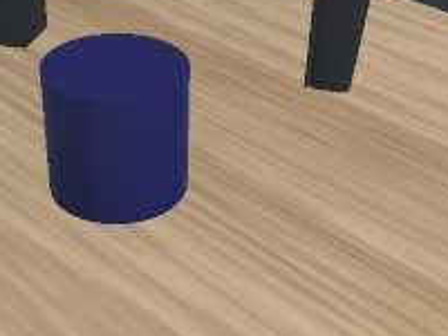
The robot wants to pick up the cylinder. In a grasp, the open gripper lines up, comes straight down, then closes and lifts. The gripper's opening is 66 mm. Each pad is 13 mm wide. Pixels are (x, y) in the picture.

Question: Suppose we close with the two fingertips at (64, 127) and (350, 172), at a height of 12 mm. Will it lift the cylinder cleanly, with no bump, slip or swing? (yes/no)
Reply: no
